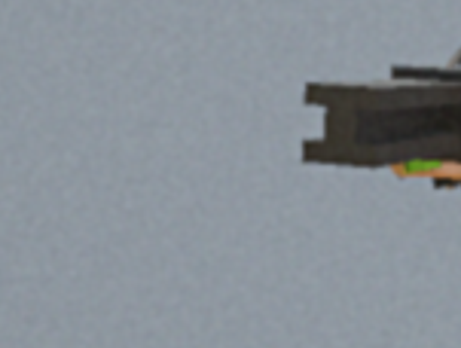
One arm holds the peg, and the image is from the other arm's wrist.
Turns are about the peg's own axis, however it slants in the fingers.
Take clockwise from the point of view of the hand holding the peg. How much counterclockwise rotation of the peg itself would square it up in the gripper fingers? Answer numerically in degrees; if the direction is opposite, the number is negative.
-19
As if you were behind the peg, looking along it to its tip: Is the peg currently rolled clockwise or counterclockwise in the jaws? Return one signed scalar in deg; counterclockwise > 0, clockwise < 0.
19
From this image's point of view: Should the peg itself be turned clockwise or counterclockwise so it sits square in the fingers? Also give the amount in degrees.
19° counterclockwise
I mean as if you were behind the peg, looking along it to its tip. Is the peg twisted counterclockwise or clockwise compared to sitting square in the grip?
Counterclockwise
